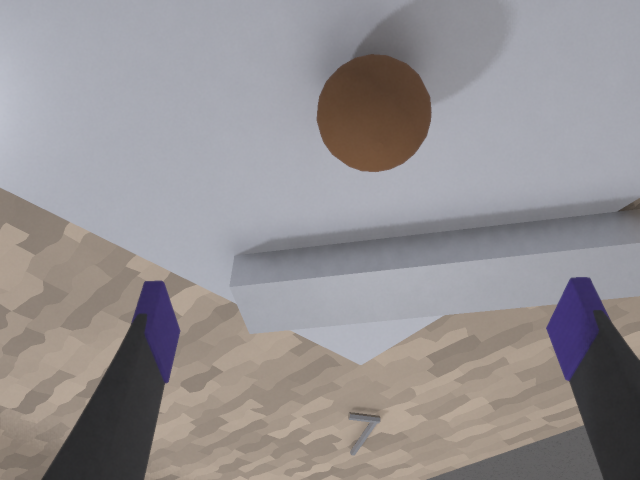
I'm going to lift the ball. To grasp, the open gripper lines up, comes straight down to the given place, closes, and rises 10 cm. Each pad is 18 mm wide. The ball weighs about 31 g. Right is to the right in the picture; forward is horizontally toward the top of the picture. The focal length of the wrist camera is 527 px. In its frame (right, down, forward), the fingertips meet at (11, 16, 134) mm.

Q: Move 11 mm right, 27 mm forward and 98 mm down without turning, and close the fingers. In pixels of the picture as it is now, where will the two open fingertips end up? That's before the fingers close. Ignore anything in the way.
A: (244, 37) and (521, 34)

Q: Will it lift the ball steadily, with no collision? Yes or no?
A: No
